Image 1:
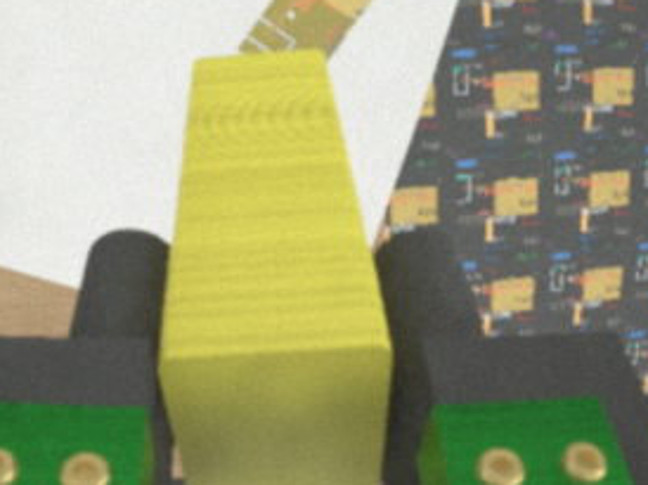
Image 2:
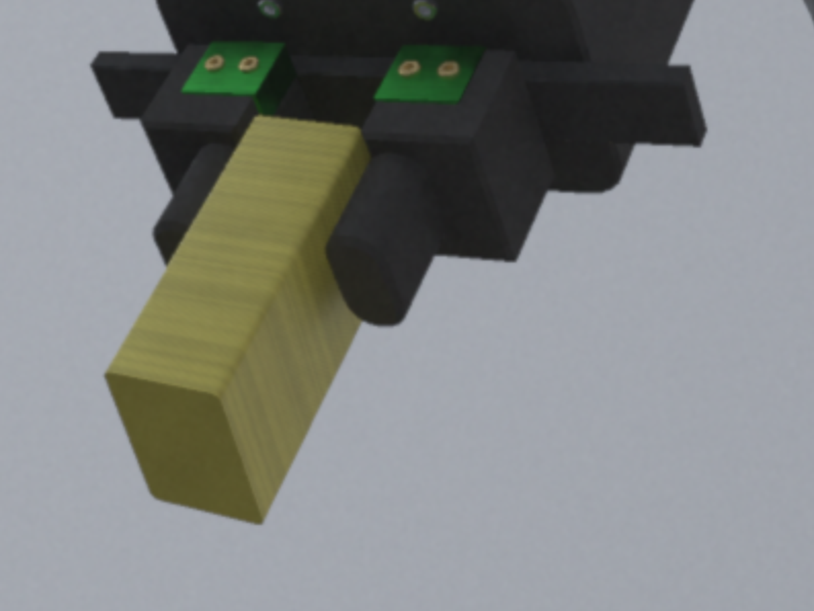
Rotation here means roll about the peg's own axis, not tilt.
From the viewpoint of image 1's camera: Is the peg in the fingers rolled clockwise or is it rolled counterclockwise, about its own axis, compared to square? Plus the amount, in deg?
4.9° counterclockwise

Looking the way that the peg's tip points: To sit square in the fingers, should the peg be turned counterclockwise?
no
